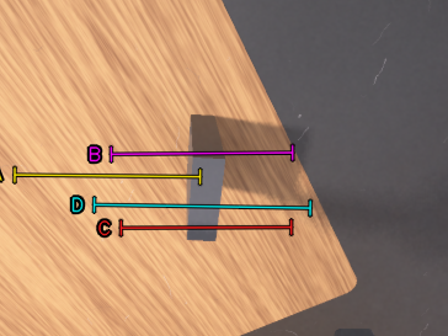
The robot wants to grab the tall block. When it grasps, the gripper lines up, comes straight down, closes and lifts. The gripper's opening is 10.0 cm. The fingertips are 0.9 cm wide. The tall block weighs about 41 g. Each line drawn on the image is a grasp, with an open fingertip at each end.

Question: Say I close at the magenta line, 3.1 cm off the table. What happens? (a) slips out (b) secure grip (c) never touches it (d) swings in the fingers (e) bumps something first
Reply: b
